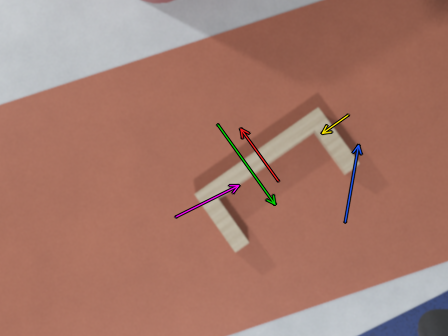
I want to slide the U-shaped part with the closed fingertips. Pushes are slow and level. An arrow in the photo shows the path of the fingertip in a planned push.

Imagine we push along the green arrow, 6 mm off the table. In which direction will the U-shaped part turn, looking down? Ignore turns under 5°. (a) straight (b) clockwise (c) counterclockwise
c
